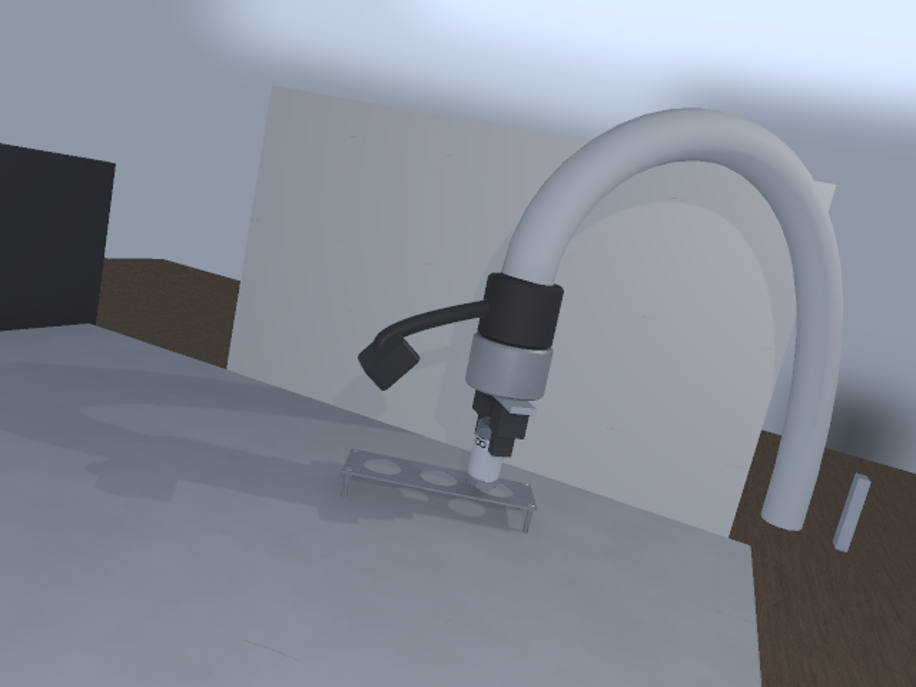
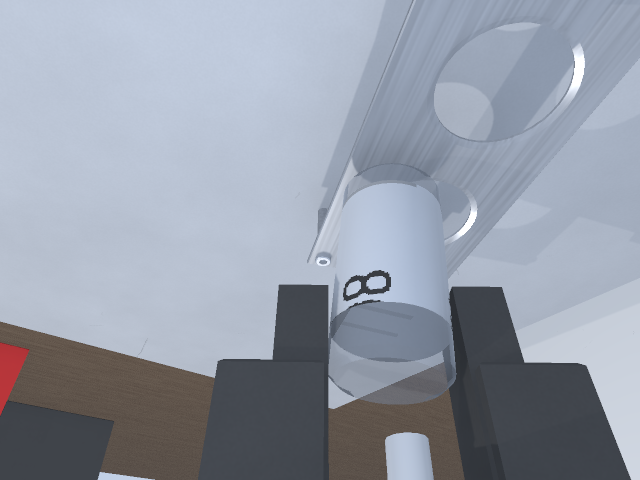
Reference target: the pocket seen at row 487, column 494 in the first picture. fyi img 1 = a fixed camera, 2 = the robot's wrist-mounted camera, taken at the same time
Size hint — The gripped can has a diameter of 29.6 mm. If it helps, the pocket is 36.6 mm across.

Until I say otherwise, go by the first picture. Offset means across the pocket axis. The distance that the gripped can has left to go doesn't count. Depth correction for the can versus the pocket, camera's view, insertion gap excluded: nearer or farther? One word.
farther
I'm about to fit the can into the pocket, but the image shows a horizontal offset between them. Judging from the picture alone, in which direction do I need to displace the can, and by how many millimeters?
Right, 14.1 mm.
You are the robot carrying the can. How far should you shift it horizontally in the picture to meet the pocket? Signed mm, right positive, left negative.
+14.1 mm
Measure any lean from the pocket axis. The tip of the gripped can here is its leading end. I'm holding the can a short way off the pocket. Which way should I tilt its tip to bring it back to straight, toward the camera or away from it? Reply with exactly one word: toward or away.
toward
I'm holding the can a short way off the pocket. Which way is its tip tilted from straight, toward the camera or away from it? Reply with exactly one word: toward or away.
away
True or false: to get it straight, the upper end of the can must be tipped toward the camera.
False
